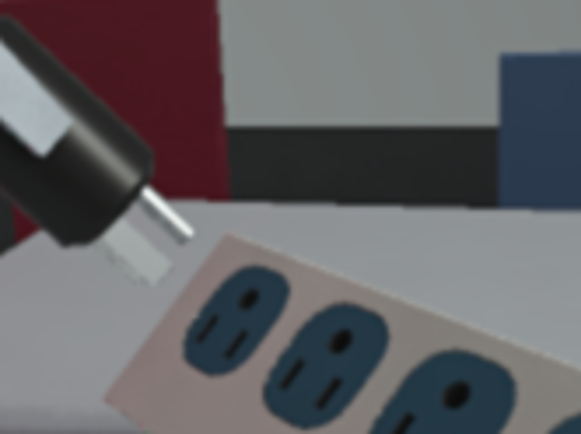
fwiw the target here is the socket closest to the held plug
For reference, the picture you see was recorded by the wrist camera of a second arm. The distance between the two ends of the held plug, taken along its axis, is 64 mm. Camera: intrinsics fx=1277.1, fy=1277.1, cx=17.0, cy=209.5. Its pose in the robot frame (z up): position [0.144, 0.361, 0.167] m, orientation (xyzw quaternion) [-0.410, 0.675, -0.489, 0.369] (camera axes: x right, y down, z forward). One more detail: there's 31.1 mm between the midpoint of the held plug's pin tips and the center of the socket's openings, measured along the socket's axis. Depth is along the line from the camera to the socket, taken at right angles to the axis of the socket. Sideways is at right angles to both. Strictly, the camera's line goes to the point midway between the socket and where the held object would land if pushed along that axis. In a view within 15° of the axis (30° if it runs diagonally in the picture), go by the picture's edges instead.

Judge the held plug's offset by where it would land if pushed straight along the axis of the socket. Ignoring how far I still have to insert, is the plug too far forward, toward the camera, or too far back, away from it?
It's too far forward.
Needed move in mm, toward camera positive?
-11.3 mm
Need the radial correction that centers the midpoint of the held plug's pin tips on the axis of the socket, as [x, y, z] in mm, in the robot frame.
[11.3, -0.6, 0.6]
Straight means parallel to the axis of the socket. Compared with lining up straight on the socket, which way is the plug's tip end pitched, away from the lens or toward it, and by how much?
Toward the lens, 18°
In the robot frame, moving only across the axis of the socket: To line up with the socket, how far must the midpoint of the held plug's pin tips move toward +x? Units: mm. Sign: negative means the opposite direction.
11.3
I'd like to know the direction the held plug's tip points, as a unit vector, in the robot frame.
[-0.30, -0.59, -0.75]
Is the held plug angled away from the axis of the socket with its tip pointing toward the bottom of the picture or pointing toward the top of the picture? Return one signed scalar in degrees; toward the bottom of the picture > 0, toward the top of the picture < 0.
1
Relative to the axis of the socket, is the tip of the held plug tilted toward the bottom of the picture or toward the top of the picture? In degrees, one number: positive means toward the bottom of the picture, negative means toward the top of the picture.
1
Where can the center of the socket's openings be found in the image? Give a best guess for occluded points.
[233, 319]
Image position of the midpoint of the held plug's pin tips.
[170, 257]
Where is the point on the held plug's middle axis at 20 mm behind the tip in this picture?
[103, 196]
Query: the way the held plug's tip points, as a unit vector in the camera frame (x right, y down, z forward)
[0.73, 0.67, 0.13]
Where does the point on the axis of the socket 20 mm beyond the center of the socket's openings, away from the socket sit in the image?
[179, 271]
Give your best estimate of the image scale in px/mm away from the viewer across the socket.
2.5
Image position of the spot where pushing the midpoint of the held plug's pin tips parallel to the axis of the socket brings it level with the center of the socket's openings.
[258, 335]
